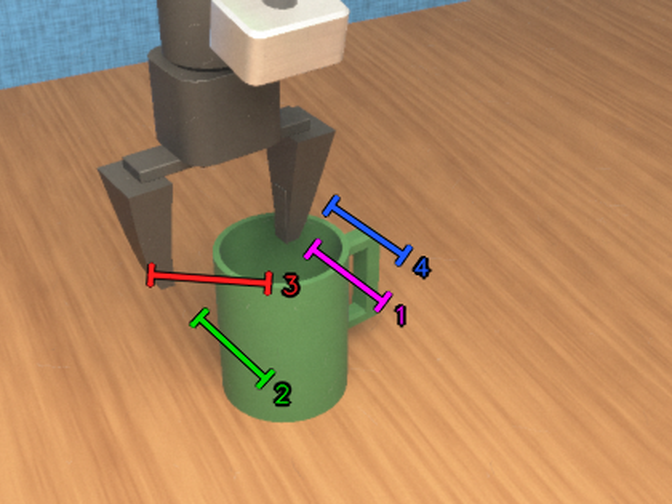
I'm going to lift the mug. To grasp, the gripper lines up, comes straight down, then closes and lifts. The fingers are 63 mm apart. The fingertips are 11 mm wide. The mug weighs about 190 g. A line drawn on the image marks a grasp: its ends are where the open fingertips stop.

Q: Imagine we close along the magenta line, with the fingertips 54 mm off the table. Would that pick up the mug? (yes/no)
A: yes
